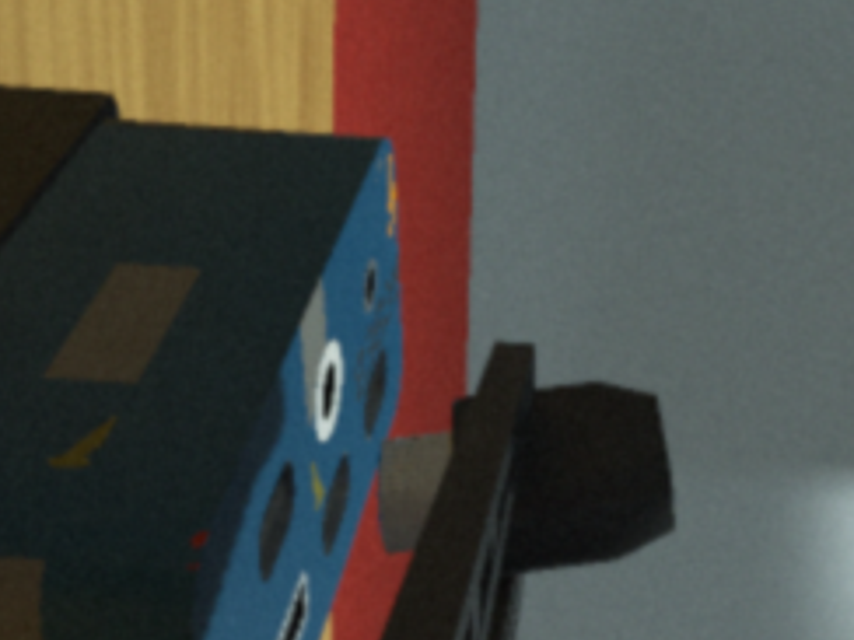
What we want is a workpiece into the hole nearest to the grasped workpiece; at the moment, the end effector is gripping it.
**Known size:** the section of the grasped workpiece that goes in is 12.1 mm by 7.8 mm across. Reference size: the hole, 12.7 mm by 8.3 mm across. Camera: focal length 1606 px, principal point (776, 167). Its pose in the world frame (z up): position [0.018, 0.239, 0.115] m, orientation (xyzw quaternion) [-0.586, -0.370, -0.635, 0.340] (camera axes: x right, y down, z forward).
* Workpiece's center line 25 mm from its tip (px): (633, 464)
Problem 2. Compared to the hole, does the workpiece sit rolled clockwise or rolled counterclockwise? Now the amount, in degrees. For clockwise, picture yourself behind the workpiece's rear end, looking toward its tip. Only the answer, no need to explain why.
0 degrees
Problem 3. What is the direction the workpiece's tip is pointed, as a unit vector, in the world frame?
[0.09, -0.18, -0.98]
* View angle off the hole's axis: 76 degrees
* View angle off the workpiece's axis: 84 degrees
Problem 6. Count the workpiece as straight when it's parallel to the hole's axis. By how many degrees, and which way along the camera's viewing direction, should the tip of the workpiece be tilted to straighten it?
4° away from the camera
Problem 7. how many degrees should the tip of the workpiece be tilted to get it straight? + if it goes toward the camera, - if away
-4°
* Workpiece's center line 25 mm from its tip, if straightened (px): (634, 511)
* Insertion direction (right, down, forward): [-1.00, -0.07, -0.04]
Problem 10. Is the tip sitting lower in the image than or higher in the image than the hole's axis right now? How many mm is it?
Higher, 3 mm
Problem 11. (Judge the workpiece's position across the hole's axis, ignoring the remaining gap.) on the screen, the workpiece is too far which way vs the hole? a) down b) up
b
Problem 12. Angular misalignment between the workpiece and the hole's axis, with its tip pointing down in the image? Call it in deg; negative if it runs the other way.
11
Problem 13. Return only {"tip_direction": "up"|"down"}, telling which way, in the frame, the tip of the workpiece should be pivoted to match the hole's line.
{"tip_direction": "up"}
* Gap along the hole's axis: 10 mm
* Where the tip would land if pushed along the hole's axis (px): (283, 490)
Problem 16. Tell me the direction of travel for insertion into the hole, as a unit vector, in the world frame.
[0.00, 0.00, -1.00]
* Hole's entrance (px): (277, 519)
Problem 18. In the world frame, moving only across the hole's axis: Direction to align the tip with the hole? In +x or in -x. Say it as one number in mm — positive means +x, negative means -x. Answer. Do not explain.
1
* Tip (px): (383, 496)
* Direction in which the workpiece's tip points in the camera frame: [-0.98, 0.10, -0.15]
